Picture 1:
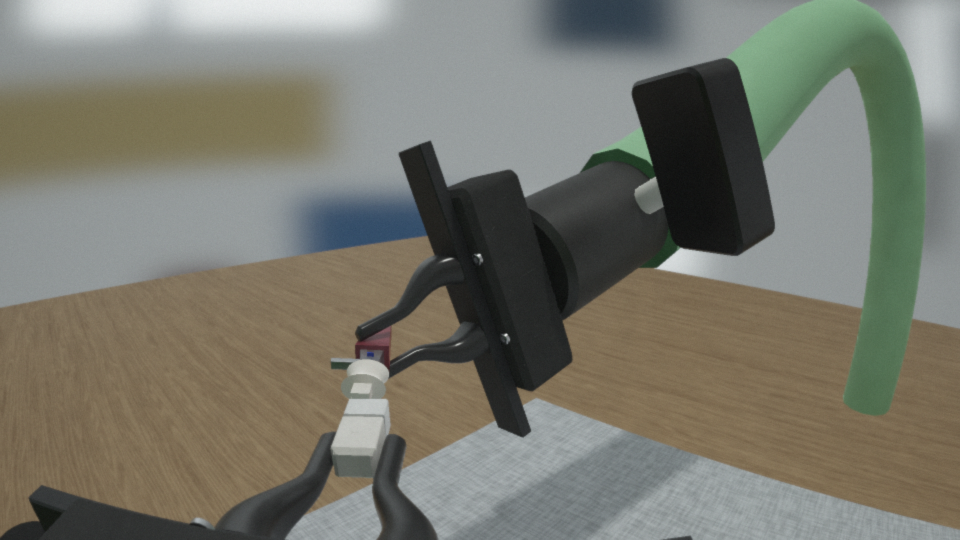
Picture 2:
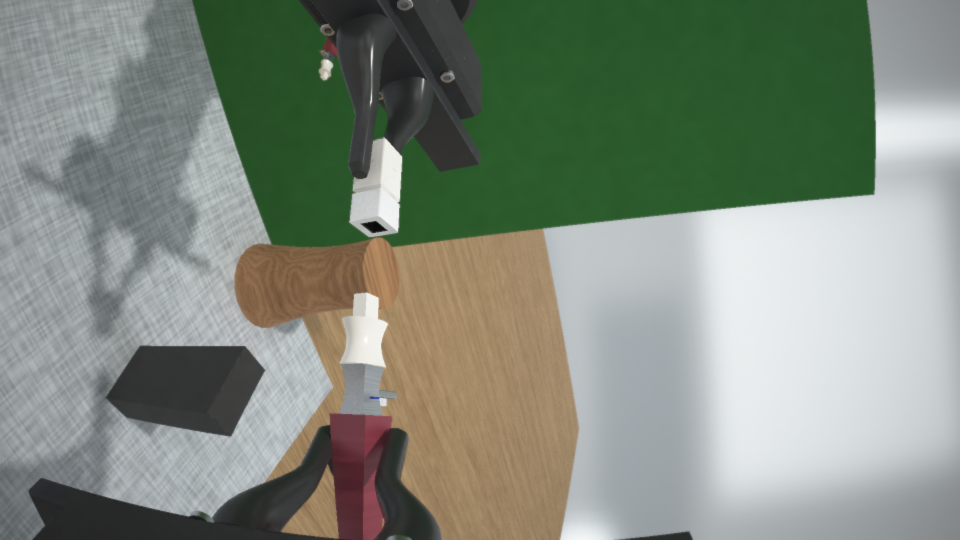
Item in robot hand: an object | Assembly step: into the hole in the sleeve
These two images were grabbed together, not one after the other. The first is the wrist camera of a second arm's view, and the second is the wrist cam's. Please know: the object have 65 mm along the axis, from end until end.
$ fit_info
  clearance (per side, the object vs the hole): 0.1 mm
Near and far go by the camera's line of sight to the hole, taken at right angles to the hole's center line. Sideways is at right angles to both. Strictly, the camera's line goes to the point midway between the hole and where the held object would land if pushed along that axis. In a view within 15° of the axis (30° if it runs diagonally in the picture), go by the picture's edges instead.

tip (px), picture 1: (360, 398)
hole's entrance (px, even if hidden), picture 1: (369, 413)
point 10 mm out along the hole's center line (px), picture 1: (375, 395)
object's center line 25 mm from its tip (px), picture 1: (370, 365)
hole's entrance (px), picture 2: (374, 227)
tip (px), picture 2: (366, 295)
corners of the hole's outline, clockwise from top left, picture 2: (361, 223), (375, 221), (386, 230), (372, 232)
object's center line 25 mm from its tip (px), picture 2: (362, 393)
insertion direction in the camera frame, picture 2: [-0.01, -0.94, 0.34]
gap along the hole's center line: 16 mm
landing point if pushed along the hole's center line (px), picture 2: (370, 238)
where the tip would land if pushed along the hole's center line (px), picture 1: (350, 426)

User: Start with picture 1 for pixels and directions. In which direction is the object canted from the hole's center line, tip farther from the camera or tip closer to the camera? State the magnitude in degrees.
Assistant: 2 degrees closer

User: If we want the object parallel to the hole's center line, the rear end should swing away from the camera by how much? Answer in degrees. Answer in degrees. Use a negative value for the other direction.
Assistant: -2

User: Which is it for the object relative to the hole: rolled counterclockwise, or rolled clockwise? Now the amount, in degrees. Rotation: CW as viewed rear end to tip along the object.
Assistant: 3 degrees counterclockwise

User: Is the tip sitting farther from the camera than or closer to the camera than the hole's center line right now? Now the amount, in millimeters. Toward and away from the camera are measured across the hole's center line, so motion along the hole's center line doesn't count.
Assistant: 6 mm farther

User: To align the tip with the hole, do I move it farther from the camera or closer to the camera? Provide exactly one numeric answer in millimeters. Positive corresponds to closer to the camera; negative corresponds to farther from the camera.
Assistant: +6

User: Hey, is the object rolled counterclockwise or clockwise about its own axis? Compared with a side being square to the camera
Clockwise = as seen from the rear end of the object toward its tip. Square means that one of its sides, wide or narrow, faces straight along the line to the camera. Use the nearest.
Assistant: clockwise

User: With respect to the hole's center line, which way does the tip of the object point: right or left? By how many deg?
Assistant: 1 degree right

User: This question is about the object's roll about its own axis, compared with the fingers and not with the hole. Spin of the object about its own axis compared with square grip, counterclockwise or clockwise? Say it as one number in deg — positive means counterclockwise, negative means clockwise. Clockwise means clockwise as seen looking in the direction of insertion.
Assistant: +21

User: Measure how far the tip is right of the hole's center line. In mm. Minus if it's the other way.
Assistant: -4
